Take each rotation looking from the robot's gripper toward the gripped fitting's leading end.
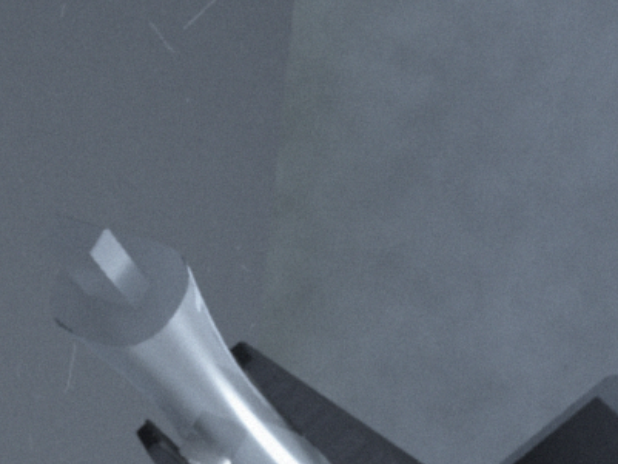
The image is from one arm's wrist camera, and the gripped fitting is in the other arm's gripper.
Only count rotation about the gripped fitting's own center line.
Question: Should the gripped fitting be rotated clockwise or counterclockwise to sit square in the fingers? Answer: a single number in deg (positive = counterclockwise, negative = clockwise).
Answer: 26
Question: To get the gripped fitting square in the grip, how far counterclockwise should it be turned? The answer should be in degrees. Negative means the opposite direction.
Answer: 26
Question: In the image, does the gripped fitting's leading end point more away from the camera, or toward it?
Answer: Toward
